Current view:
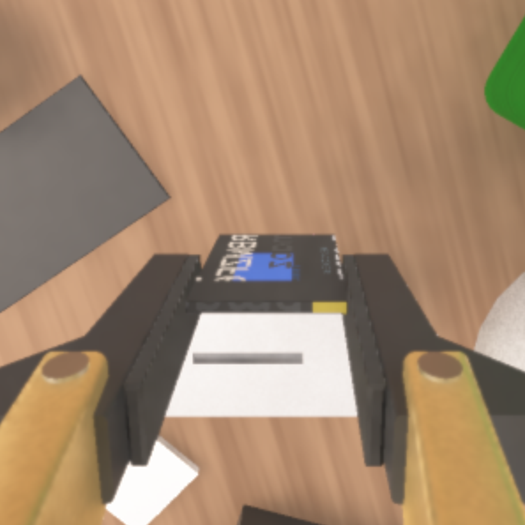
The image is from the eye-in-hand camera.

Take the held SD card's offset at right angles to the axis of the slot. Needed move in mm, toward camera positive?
-29.2 mm
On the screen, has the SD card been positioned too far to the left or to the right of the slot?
It has been positioned too far to the right.
